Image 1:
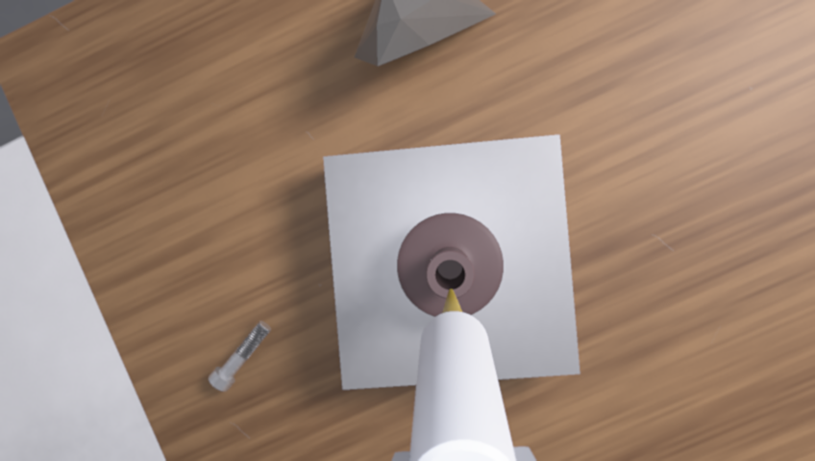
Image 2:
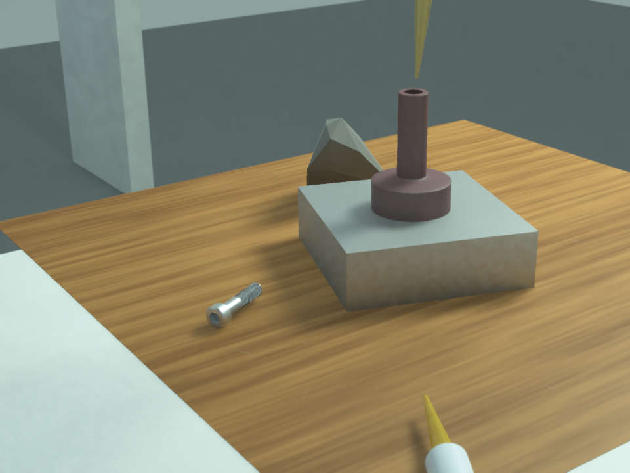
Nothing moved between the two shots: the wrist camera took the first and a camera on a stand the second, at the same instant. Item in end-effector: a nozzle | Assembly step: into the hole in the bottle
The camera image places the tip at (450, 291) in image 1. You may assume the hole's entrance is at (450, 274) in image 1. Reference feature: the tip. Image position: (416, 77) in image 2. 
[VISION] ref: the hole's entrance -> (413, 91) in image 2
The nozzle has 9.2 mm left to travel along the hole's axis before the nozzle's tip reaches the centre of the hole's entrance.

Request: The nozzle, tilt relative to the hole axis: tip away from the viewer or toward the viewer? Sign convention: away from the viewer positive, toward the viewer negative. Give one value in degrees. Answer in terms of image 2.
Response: 9.1
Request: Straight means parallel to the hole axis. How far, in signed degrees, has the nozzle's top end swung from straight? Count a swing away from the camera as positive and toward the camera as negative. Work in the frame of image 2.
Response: -9.1°
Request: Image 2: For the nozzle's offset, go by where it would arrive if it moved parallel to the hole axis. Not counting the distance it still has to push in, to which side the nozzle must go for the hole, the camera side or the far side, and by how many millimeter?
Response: To the far side, 4.8 mm.
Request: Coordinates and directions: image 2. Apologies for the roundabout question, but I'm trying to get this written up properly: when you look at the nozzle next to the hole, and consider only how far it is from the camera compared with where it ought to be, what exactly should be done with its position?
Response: Move it farther from the camera
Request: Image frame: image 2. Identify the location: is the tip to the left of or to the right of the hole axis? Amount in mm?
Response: Right, 1.5 mm
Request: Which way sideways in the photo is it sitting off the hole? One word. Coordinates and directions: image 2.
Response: right
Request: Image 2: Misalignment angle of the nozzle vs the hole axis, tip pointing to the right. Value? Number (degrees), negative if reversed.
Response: -3.3
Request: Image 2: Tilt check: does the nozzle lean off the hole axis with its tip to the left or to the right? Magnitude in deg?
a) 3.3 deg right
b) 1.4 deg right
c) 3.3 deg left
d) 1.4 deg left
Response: c
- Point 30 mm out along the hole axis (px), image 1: (450, 282)
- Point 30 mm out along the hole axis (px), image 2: (414, 38)
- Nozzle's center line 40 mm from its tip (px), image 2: (422, 7)
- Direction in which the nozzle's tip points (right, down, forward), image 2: [-0.03, 0.85, 0.52]
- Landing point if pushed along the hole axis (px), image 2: (416, 93)
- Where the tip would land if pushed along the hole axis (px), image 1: (450, 289)
